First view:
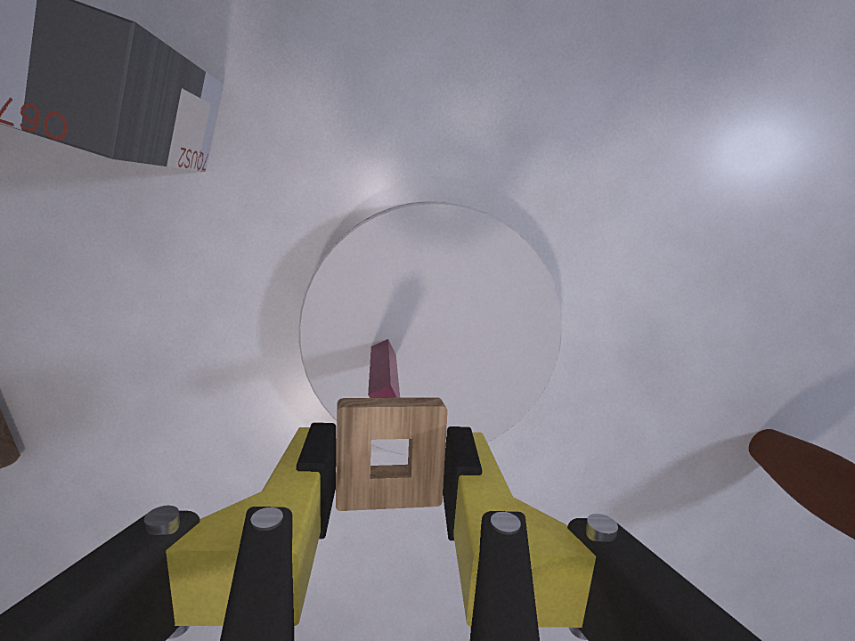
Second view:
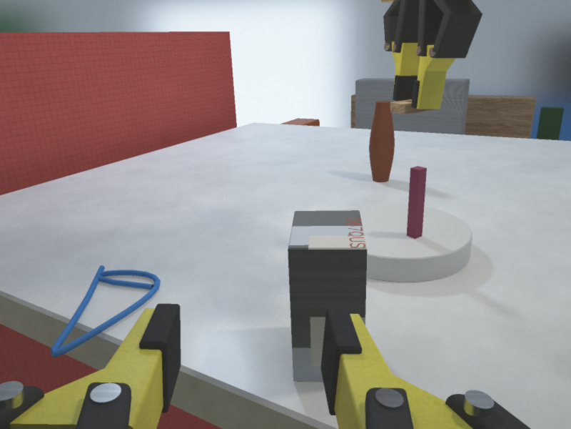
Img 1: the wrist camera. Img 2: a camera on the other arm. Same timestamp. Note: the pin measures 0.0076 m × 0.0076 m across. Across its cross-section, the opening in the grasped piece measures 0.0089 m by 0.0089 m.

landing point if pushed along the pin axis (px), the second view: (411, 168)

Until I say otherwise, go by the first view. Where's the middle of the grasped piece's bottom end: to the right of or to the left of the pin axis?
right
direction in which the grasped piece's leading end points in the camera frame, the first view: [-0.16, -0.18, 0.97]

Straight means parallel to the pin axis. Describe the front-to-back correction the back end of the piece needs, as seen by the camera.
Leaning away from the camera

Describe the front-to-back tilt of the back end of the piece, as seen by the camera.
Leaning toward the camera

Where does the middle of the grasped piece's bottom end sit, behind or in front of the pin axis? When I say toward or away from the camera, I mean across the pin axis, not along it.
in front

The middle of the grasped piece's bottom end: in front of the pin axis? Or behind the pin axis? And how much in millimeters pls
in front, 5.0 mm
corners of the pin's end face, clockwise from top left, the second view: (410, 167), (417, 165), (426, 167), (419, 170)
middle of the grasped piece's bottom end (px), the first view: (389, 446)

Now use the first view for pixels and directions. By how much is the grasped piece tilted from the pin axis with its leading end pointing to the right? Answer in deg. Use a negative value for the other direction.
-4
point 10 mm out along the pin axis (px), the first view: (384, 414)
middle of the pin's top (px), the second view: (418, 167)
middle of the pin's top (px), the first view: (384, 400)
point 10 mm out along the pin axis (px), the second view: (419, 153)
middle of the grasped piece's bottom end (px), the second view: (414, 110)
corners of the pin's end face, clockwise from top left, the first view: (367, 394), (390, 384), (400, 405), (378, 415)

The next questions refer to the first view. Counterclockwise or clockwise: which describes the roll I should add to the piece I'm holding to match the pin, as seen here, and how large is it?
Counterclockwise, 26°.

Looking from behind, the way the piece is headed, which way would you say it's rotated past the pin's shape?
Clockwise.
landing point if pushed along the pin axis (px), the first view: (387, 384)
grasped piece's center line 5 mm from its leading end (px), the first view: (391, 456)
